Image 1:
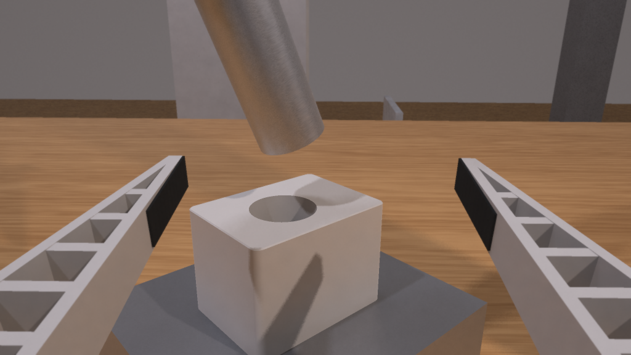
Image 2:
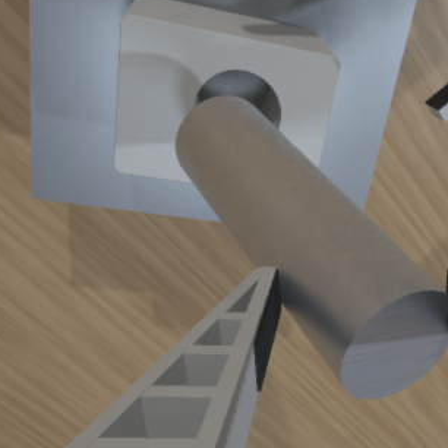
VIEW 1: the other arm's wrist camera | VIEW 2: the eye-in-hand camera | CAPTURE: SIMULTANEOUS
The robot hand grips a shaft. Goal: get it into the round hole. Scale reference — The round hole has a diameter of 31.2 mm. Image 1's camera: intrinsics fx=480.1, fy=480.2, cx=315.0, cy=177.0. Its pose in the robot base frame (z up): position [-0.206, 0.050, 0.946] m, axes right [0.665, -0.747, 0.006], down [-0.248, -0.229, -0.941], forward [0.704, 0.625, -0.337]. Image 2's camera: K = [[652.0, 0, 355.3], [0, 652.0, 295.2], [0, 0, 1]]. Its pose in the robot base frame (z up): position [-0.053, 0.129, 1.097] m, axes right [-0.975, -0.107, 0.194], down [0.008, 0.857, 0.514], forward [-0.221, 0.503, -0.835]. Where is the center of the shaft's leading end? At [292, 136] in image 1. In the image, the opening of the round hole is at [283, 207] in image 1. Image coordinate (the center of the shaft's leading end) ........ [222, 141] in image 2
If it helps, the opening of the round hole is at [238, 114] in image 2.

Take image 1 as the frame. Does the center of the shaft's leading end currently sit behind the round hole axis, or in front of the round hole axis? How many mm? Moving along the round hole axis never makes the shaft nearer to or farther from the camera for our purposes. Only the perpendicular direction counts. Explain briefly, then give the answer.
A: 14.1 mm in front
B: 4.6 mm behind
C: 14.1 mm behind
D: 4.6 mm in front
Image 1: tip at [292, 136], round hole at [283, 207]
Image 2: tip at [222, 141], round hole at [238, 114]
Let g be the gap along the axis, d the offset away from image 1's camera, and s the offset to the right in image 1
s ≈ 4.5 mm
In image 1 it looks 31.5 mm out along the axis: 0.92 g + 0.4 d = 31.5
In image 2 it looks -6.3 mm across the axis (right is positive): -0.81 d - 0.58 s = -6.3
Solving: g = 32.3 mm, d = 4.6 mm
So: B
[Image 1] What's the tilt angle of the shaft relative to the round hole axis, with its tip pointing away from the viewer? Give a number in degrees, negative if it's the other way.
10
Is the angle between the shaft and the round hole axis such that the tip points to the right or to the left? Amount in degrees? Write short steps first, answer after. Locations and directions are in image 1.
Tip at [292, 136]
50 mm back along its center line: [248, 28]
If it were straight, that would be at [290, 18]
The difference has a component of 41.8 px to the left
At about 2.49 px/mm, that's 41.8 / 2.49 = 16.8 mm
Its back end leans asin(16.8 / 50) = 20° that way, so its tip points to the right
So: 20° right
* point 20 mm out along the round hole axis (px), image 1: [282, 166]
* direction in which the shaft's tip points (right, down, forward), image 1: [0.32, 0.82, 0.48]
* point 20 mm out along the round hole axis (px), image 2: [240, 131]
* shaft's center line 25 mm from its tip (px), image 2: [254, 178]
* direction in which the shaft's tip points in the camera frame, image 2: [-0.51, -0.58, 0.64]
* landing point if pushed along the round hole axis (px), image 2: [220, 113]
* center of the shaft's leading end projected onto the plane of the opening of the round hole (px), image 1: [292, 203]
